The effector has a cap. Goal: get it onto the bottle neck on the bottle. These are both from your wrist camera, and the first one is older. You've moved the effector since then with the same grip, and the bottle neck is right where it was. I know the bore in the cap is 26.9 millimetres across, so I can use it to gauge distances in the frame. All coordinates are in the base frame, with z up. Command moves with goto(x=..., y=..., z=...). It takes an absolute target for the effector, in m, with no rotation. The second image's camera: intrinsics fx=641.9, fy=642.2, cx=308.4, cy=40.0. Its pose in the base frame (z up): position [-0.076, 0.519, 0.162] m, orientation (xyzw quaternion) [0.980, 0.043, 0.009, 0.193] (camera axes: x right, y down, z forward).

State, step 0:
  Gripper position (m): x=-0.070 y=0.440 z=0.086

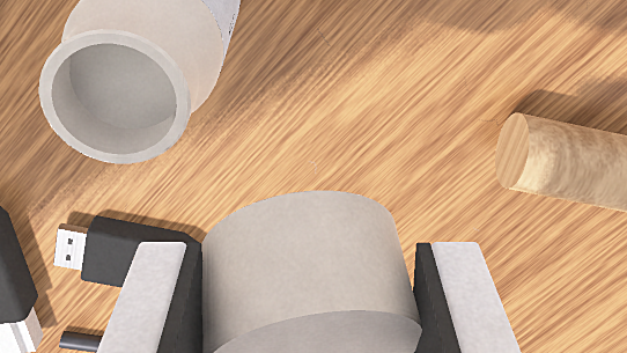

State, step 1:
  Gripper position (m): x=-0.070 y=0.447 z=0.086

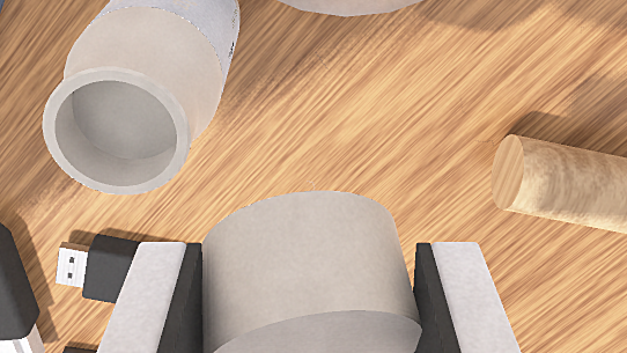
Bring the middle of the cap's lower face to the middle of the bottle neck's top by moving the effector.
goto(x=-0.104, y=0.454, z=0.069)
